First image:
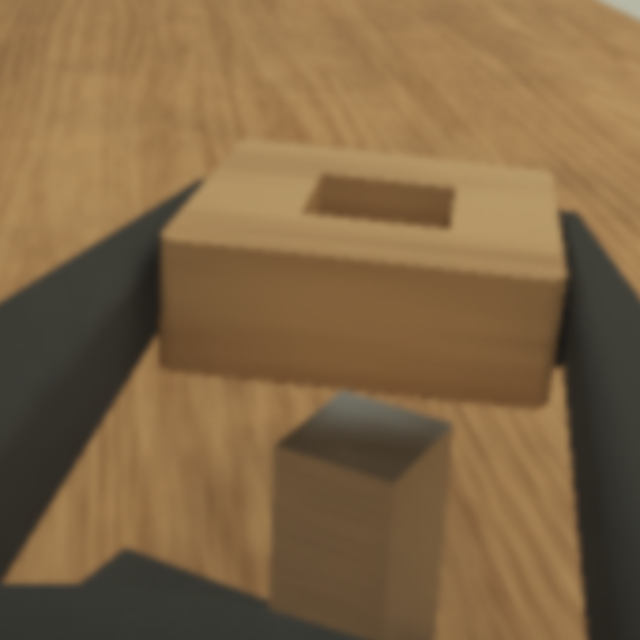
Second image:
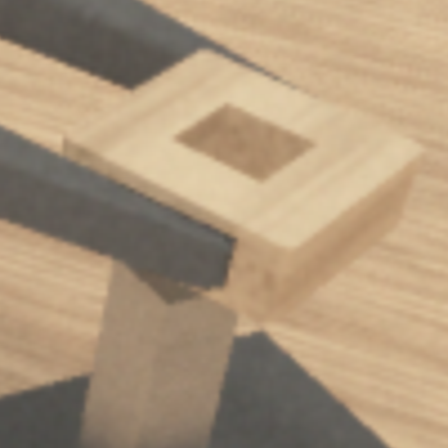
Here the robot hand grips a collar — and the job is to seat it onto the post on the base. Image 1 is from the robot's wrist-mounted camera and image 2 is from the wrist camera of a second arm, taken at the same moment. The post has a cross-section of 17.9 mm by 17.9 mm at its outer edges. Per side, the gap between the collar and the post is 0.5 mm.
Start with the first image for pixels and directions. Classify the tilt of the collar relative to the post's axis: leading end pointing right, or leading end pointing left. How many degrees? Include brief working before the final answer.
Leading end at (372, 315)
10 mm back along its center line: (378, 247)
If it were straight, that would be at (376, 247)
The difference has a component of 1.8 px right
At about 7.48 px/mm, that's 1.8 / 7.48 = 0.2 mm
Its back end leans asin(0.2 / 10) = 1° that way, so its leading end points left
Final answer: left, 1°
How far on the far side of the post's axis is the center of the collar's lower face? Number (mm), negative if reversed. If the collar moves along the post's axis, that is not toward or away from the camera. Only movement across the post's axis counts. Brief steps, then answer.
The first image: leading end at (372, 315), post at (366, 433)
The second image: leading end at (224, 217), post at (179, 269)
Let g be the gap along the axis, d the offset away from the first image's camera, and s the offset to the right in the first image
s ≈ -0.2 mm
In the first image it looks 15.8 mm out along the axis: 0.87 g + 0.5 d = 15.8
In the second image it looks 5.9 mm across the axis (right is positive): 0.93 d - 0.37 s = 5.9
Solving: g = 14.6 mm, d = 6.3 mm
Final answer: 6.3
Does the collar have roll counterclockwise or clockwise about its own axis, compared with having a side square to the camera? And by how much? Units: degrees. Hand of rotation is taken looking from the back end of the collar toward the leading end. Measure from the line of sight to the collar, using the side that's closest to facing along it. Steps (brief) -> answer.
Across its leading end, its midline runs from (200, 297) to (543, 333)
Square to the camera, that would run from (198, 302) to (542, 328)
So it's rolled about 4° clockwise
Final answer: clockwise, 4°
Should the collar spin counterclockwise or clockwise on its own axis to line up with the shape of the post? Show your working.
Across its leading end, its midline runs from (200, 297) to (543, 333)
Matched to the post, that would run from (228, 276) to (532, 359)
So it's rolled about 22° counterclockwise
Final answer: clockwise
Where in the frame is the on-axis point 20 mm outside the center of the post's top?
(374, 298)
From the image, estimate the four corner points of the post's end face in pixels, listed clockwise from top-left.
(273, 445), (342, 390), (453, 423), (394, 483)
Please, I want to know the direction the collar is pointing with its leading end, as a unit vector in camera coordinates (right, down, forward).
[-0.11, 0.95, 0.28]
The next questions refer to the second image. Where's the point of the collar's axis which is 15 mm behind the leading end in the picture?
(242, 149)
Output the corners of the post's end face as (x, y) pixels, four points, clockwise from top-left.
(114, 254), (191, 236), (246, 286), (167, 305)
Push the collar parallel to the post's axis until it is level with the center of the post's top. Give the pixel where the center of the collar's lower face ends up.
(209, 282)
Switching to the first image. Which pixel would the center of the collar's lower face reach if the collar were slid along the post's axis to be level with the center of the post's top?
(366, 410)
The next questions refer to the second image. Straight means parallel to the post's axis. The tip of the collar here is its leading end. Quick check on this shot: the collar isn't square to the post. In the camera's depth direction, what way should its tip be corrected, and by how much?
Toward the camera, 2°
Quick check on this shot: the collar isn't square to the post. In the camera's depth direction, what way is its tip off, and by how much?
Away from the camera, 2°
